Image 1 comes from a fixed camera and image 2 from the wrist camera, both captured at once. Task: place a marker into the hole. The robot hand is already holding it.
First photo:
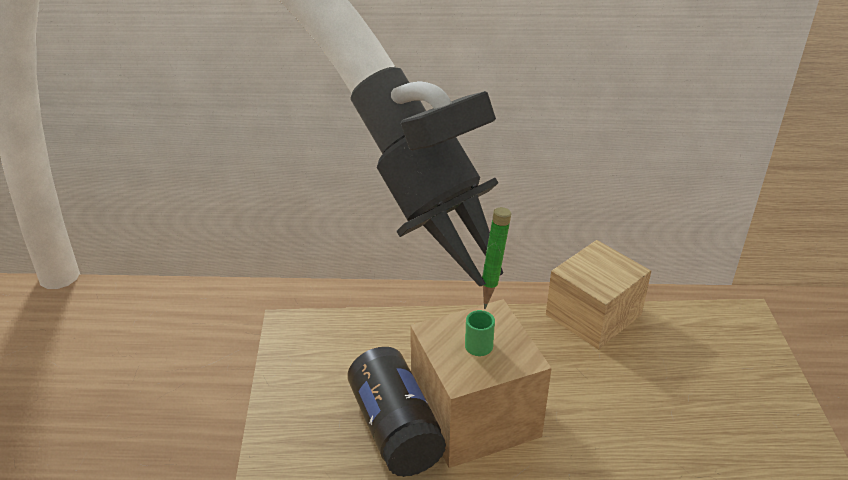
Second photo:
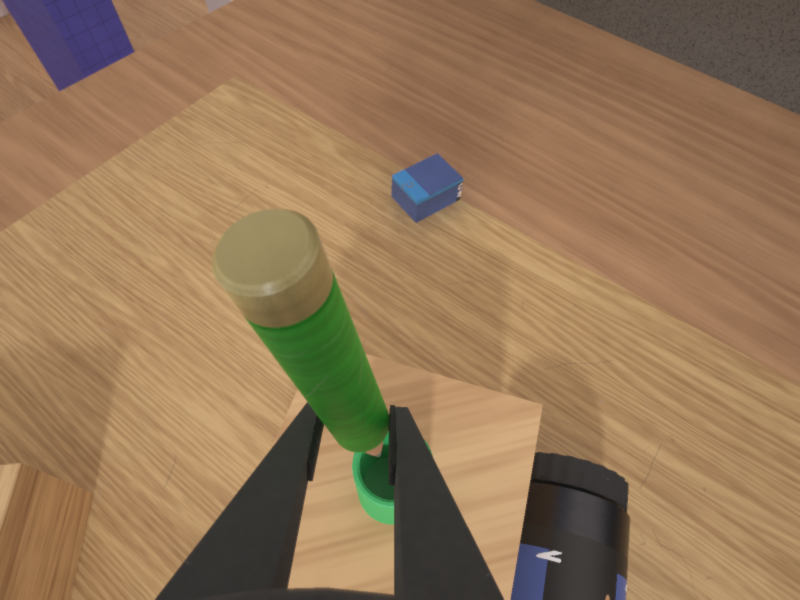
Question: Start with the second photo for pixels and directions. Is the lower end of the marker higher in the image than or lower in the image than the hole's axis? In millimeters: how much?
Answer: Higher, 0.1 mm

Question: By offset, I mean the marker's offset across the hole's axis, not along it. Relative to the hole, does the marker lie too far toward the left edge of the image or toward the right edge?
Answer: It lies too far toward the left edge.

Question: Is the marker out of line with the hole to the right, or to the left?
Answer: left

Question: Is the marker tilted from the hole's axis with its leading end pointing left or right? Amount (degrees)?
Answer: Right, 8°

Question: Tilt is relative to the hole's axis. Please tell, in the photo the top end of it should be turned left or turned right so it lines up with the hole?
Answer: right

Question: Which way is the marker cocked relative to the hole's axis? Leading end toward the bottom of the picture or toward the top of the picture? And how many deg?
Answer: 0°

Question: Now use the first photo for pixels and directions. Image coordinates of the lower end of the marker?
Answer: (484, 308)

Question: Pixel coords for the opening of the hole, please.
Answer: (480, 319)

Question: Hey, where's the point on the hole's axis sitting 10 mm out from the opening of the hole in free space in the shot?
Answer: (480, 310)

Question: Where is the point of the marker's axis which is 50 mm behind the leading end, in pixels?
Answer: (494, 259)

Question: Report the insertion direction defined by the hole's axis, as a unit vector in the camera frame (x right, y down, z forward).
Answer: [0.01, 0.79, 0.62]

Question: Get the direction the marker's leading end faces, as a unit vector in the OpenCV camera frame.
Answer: [-0.10, 0.83, 0.55]

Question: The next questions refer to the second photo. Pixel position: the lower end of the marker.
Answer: (378, 454)

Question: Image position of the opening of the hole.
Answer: (393, 464)

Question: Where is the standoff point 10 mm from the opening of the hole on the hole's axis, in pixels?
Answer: (393, 454)

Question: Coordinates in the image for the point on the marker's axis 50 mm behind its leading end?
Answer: (339, 384)

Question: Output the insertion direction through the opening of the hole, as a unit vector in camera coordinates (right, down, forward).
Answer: [-0.02, 0.53, 0.85]

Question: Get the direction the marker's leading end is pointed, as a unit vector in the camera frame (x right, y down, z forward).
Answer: [0.11, 0.52, 0.84]

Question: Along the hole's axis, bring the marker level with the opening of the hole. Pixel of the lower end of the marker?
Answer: (378, 463)

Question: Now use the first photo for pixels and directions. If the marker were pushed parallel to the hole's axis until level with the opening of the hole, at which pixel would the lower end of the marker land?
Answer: (484, 317)

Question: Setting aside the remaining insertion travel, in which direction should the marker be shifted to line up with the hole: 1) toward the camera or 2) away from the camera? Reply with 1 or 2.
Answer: 1

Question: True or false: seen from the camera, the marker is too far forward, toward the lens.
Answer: False
